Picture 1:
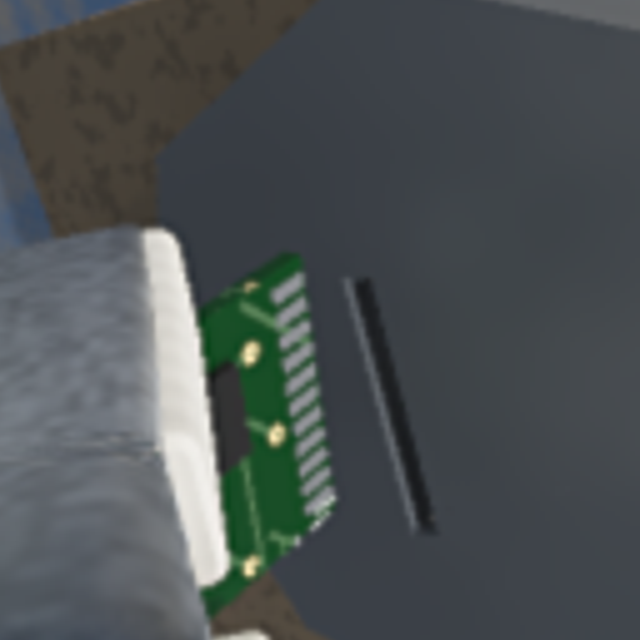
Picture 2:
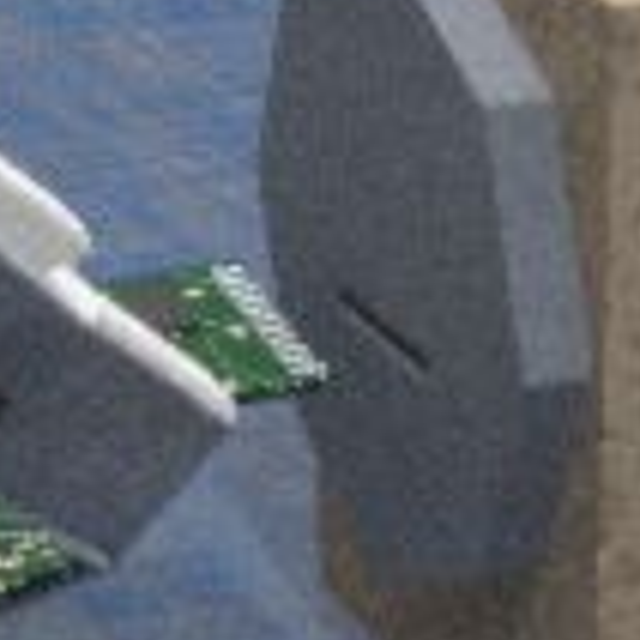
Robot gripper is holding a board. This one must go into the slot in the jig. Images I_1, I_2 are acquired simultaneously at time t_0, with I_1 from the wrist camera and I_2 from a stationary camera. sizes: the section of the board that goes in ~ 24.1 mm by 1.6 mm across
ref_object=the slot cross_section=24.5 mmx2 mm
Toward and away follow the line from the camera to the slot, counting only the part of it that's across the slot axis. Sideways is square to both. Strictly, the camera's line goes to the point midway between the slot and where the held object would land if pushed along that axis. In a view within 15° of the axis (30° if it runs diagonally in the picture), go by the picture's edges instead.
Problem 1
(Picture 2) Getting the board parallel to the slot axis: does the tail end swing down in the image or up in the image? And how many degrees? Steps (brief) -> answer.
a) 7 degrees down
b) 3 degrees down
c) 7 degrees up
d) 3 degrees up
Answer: Tip at [283, 322]
10 mm back along its center line: [200, 338]
If it were straight, that would be at [198, 333]
The difference has a component of 4.8 px down in the image
At about 9.4 px/mm, that's 4.8 / 9.4 = 0.5 mm
Its tail end leans asin(0.5 / 10) = 3° that way, so its tip points up in the image
Answer: d
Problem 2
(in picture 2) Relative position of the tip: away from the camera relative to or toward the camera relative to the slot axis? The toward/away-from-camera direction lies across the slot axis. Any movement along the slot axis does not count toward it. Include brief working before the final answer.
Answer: Picture 2: tip at [283, 322], slot at [381, 332]
Picture 1: tip at [312, 385], slot at [392, 411]
Let g be the gap along the axis, d the offset away from picture 2's camera, and s the offset downward in picture 2
s ≈ -2.5 mm
In picture 2 it looks 10.6 mm out along the axis: 0.93 g + 0.37 d = 10.6
In picture 1 it looks -5.7 mm across the axis (down is positive): -0.99 d - 0.16 s = -5.7
Solving: g = 8.9 mm, d = 6.2 mm
Answer: Away
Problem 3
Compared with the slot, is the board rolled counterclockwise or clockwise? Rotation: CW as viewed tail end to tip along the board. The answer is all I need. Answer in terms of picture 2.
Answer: Clockwise
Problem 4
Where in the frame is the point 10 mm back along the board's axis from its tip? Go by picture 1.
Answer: [235, 447]
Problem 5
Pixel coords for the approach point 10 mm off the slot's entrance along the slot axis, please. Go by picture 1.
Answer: [326, 463]
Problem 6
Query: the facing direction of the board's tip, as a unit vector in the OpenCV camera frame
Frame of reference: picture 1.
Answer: [0.64, -0.50, 0.58]
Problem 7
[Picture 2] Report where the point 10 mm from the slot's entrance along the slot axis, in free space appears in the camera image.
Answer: [297, 343]
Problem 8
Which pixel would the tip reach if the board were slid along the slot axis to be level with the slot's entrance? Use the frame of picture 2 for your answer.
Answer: [357, 312]
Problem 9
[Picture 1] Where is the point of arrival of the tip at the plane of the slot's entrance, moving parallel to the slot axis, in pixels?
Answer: [373, 342]
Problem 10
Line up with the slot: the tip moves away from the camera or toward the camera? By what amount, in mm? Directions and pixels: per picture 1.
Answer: Away, 3.2 mm
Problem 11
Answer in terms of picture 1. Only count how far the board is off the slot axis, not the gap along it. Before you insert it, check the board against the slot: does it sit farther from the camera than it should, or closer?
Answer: Closer
